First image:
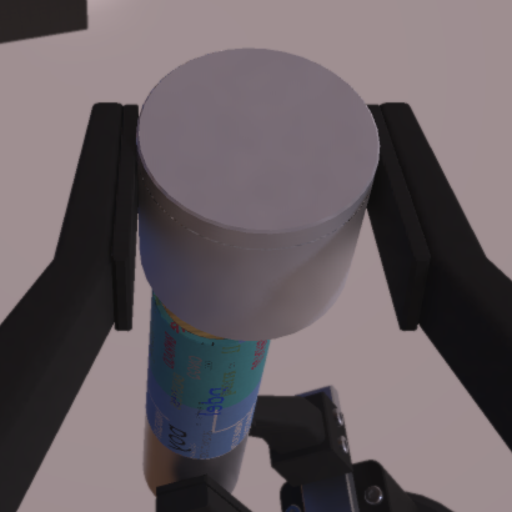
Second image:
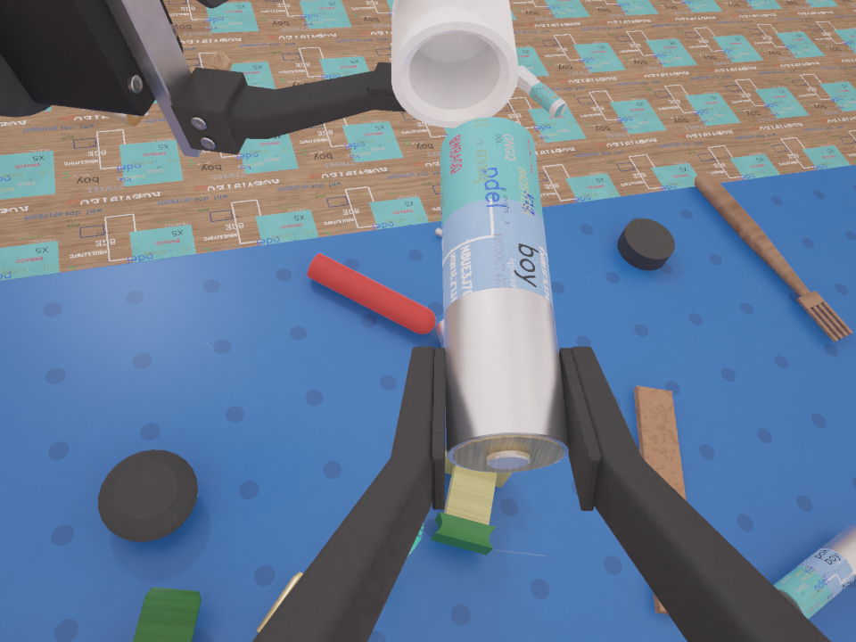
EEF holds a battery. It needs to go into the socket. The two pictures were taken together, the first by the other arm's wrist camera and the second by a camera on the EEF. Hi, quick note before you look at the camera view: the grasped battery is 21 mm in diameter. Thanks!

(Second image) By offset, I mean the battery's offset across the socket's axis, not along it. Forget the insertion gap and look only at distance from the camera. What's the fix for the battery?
Move it toward the camera.

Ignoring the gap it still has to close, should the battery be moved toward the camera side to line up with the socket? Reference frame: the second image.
Yes

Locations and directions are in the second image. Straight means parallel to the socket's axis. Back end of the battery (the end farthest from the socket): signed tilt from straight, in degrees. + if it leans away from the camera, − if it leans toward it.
2°

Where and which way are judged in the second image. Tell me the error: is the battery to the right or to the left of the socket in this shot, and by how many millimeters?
To the right, 6.1 millimeters
